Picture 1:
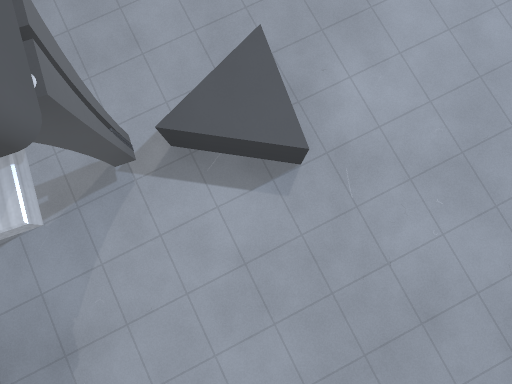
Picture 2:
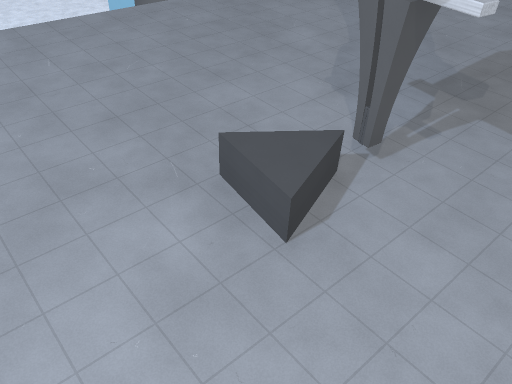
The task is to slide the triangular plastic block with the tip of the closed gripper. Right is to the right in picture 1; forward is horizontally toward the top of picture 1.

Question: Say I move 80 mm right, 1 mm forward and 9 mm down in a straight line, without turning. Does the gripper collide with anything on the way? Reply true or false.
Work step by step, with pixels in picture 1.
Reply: Path of the gripper's tip: (122, 151) to (274, 153)
Height above the table: 15 mm to 6 mm
After 18 mm, a finger hits the triangular plastic block at (155, 126).
Answer: true
